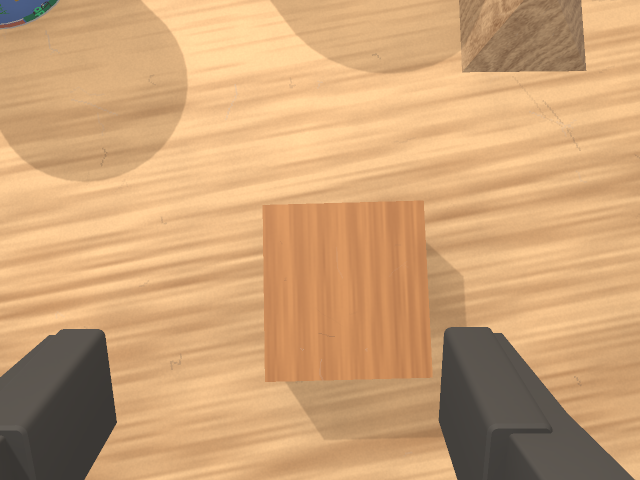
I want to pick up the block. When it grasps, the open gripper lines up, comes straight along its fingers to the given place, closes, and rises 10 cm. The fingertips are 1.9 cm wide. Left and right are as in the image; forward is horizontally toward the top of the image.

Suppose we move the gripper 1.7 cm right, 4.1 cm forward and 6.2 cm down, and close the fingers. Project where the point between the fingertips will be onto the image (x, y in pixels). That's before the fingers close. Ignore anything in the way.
[347, 223]

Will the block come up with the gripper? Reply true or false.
true

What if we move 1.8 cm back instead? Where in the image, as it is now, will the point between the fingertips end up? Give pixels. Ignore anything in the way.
[273, 472]

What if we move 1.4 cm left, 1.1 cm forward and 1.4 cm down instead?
[220, 322]
